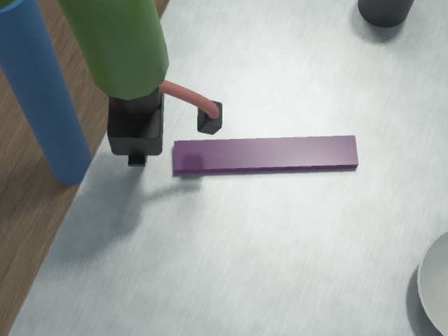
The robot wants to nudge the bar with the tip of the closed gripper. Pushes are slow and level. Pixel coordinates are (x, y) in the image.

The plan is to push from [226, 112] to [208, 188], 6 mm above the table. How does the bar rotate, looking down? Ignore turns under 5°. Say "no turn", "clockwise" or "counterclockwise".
counterclockwise
